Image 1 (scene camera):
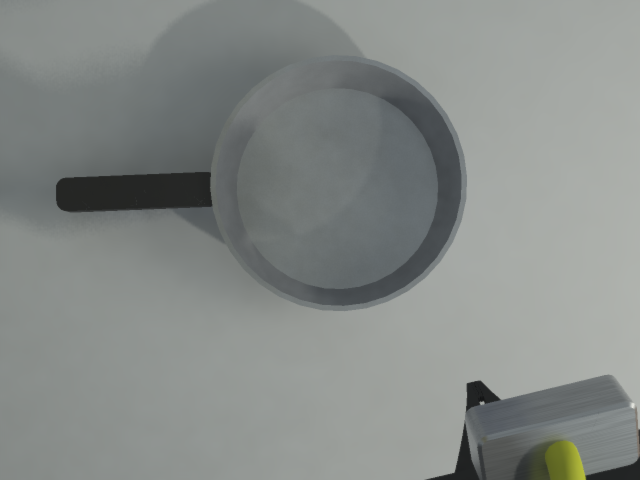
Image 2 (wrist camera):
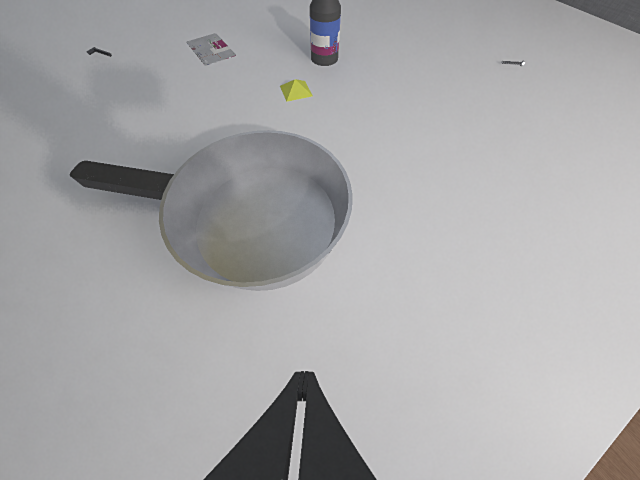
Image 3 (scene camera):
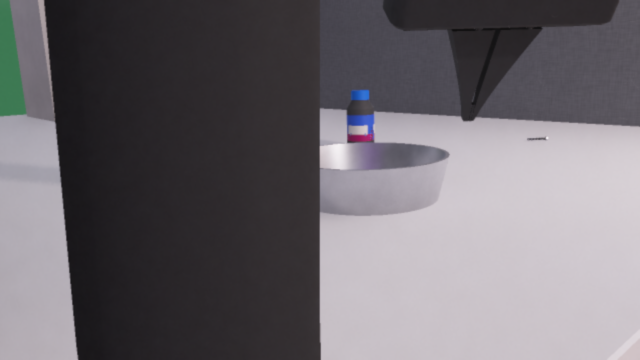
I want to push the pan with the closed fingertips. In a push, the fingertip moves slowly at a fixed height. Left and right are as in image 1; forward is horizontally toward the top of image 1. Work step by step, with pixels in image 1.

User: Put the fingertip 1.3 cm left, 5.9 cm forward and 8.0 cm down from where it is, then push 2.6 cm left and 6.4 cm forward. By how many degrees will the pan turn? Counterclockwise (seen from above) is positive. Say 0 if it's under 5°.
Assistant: Center of mass: (328, 187)
Path: (433, 281) to (394, 188)
Looking along the push, its line passes 4.2 cm right of the center of mass.
Pushing on the right turns it counterclockwise.
Answer: 14
